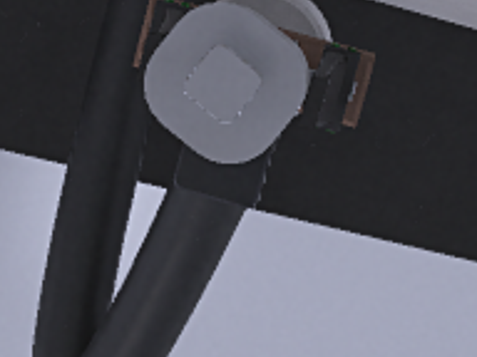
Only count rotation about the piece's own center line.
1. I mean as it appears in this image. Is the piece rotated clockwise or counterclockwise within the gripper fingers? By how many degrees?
23.5° clockwise

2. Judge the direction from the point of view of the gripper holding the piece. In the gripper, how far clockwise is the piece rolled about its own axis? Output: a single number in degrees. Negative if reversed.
-23.5

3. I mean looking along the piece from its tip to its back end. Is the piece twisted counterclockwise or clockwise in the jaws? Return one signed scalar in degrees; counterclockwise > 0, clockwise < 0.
-23.5
